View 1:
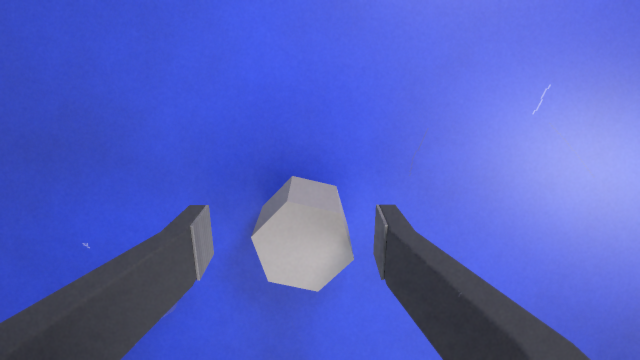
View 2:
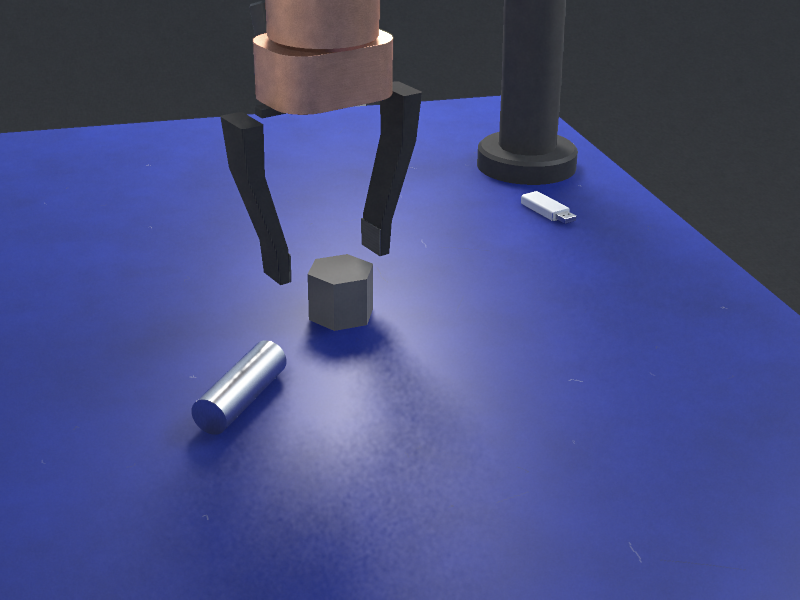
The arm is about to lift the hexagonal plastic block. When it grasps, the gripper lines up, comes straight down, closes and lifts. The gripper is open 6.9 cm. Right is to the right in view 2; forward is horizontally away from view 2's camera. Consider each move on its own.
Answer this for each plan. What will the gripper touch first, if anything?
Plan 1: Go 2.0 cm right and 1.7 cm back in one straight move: Nothing
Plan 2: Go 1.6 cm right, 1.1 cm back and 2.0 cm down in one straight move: Nothing
